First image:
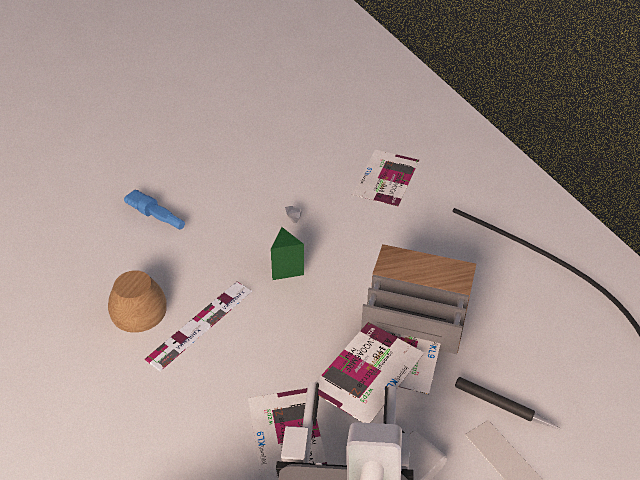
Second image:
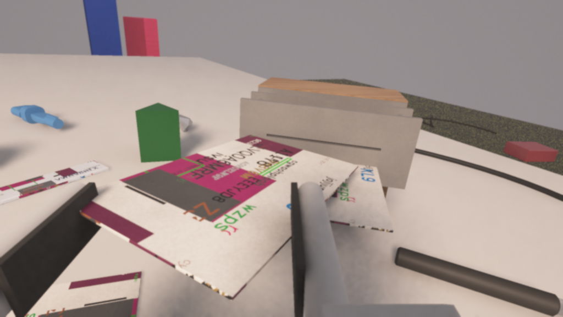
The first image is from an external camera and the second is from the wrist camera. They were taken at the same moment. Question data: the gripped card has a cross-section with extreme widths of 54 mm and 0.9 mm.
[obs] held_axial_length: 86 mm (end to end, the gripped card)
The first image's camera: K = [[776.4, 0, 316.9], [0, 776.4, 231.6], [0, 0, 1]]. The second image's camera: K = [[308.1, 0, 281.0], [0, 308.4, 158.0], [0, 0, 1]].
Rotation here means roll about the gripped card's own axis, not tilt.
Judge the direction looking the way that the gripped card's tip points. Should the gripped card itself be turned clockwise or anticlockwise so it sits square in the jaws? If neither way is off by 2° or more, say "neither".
anticlockwise
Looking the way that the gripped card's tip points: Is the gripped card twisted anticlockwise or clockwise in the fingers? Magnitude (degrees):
8° clockwise
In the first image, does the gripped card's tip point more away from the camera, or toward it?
away
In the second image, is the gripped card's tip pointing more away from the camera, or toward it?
away
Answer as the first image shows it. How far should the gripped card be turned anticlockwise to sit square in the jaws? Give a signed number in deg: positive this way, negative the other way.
8
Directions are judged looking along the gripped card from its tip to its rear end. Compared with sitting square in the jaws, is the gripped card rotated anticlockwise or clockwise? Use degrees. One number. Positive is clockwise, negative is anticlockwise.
-8
